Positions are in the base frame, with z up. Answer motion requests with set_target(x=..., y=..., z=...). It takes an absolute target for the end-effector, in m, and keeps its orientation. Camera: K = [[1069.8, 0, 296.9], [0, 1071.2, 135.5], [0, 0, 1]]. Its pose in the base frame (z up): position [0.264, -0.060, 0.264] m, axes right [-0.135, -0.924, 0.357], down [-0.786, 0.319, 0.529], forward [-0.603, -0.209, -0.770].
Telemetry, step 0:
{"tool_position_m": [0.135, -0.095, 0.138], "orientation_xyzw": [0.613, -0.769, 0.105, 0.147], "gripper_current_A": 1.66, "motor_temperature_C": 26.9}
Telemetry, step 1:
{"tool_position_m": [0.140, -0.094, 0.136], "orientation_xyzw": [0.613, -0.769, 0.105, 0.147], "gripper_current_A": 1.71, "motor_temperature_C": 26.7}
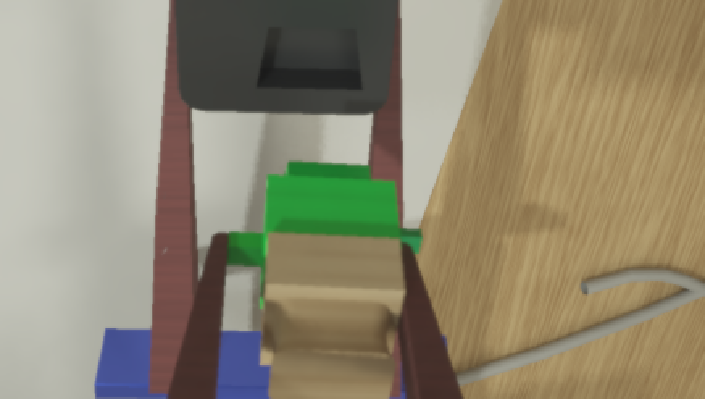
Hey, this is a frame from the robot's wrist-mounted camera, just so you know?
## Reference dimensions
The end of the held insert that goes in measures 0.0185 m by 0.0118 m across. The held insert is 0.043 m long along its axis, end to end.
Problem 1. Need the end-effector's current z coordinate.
0.136 m

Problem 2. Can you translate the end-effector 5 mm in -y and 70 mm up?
set_target(x=0.140, y=-0.099, z=0.206)

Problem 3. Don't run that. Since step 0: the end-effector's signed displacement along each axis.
[0.005, 0.001, -0.002]

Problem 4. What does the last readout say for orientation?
[0.613, -0.769, 0.105, 0.147]
